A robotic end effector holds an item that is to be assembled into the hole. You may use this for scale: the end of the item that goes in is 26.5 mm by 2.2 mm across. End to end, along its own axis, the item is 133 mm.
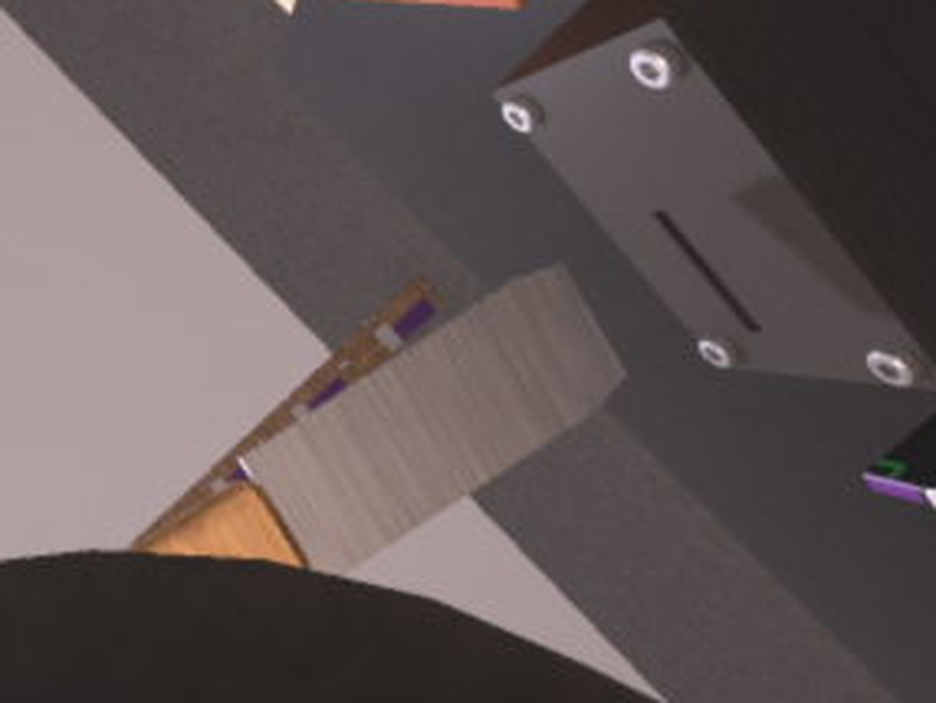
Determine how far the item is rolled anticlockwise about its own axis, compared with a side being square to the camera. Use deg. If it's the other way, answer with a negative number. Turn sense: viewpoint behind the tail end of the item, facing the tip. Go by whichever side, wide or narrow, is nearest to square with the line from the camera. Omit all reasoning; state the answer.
-14
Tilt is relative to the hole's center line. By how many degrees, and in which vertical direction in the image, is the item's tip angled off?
8° down
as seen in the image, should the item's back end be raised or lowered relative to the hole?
it should be lowered.
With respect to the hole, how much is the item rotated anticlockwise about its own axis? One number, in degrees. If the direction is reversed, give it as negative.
4
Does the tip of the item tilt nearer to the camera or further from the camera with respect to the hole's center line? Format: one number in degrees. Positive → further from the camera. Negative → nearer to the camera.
11
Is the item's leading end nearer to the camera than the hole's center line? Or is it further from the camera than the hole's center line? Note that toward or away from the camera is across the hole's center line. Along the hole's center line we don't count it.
Nearer
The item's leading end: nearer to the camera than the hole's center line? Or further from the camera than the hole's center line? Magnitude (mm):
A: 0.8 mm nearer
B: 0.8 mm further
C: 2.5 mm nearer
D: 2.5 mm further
C
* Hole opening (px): (707, 272)
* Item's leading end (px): (593, 319)
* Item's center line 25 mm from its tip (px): (469, 400)
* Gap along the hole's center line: 18.3 mm
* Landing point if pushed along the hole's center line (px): (680, 241)
